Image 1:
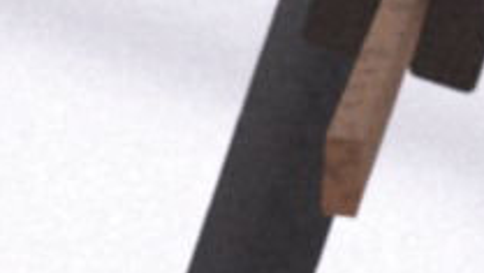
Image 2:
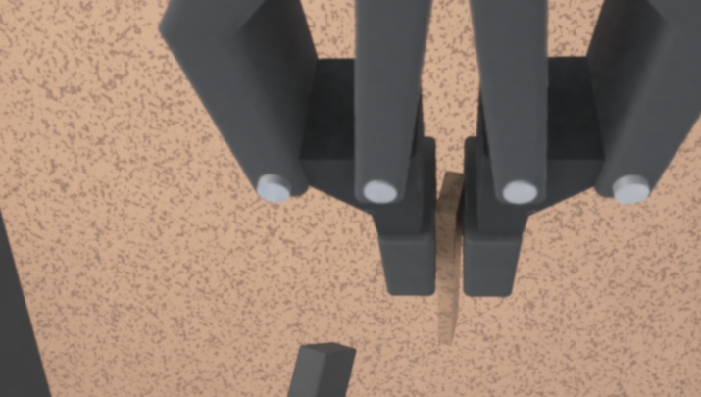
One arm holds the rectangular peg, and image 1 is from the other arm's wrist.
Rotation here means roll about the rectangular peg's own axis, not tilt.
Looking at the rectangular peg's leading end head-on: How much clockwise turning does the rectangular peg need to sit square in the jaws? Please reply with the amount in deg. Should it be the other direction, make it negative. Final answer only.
11
